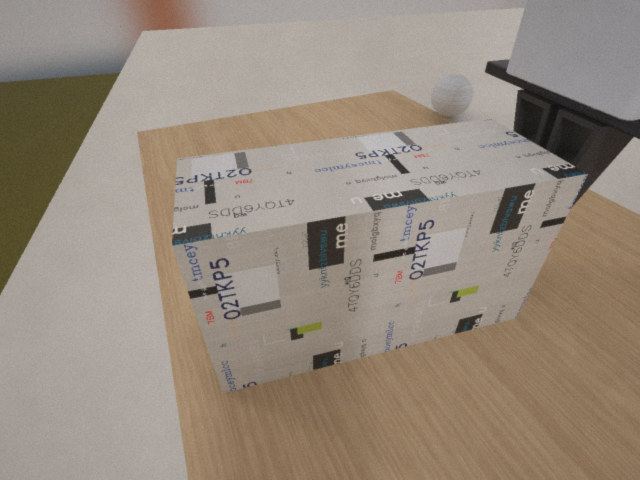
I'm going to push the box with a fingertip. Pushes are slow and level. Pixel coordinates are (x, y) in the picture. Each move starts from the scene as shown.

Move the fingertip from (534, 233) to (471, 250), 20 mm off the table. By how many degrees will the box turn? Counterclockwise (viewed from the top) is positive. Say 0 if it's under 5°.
0

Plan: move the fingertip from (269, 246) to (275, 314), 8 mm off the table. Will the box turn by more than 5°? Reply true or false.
true

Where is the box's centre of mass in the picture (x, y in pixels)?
(365, 247)

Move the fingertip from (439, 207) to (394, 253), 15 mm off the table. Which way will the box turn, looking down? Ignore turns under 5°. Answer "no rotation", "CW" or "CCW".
CW

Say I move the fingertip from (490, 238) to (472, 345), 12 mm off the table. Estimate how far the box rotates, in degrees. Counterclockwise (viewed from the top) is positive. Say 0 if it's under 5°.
-27

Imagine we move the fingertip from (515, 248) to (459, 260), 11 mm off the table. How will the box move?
It slides along with almost no turn.

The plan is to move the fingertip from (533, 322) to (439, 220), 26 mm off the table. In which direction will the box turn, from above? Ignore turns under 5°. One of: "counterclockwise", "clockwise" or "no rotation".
counterclockwise

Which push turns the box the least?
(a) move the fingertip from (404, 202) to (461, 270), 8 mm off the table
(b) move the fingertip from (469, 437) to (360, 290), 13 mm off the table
(b)
